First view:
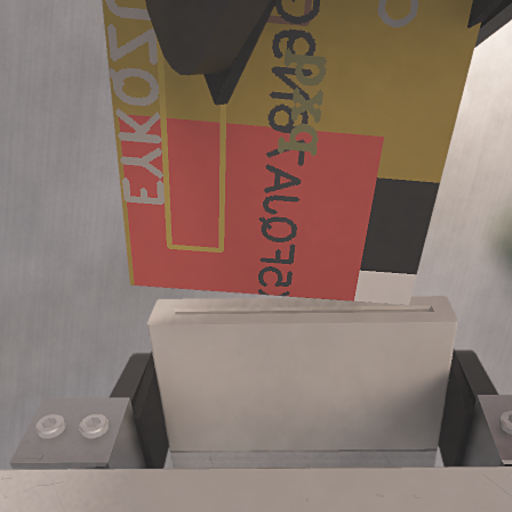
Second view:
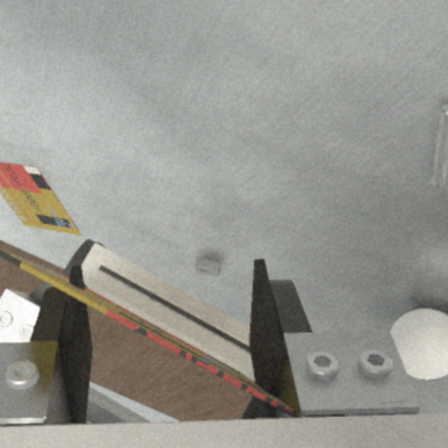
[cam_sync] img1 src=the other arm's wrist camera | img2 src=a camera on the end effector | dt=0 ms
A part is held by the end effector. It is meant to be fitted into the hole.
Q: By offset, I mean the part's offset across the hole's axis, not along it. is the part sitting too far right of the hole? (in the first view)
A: no
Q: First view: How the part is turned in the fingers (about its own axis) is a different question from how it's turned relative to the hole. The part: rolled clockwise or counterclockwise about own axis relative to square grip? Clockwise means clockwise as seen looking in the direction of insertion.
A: Clockwise
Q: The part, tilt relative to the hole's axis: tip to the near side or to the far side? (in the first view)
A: Far side
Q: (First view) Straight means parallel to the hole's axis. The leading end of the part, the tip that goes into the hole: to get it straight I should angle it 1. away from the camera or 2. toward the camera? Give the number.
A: 2
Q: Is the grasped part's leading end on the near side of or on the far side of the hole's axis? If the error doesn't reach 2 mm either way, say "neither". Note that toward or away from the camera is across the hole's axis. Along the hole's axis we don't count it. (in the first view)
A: Near side
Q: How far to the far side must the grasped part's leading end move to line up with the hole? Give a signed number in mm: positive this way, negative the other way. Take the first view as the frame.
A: +8.0
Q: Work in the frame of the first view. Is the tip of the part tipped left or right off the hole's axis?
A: Left
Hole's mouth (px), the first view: [301, 309]
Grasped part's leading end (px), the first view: [271, 294]
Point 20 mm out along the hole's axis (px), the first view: [300, 221]
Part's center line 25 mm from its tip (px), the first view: [280, 171]
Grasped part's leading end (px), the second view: [148, 323]
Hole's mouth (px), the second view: [181, 311]
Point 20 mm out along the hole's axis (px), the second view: [181, 301]
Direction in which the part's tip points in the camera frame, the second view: [0.00, 0.06, 1.00]
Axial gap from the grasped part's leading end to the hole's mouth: 8.2 mm
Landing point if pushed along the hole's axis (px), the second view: [149, 326]
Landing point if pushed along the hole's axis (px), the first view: [272, 330]
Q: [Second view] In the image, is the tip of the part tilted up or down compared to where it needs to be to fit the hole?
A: up
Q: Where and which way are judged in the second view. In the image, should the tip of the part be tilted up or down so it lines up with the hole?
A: down
